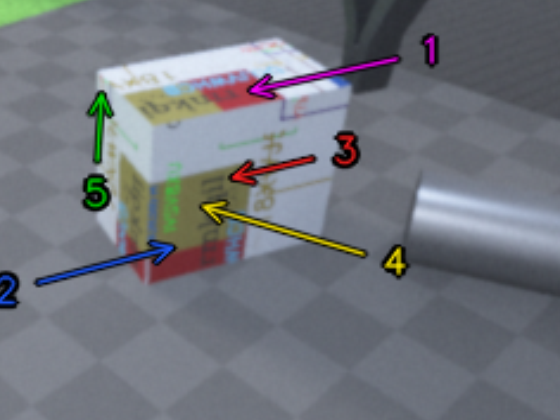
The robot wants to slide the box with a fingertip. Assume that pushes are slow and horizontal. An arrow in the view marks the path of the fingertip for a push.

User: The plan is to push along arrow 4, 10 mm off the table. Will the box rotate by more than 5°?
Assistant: Yes.
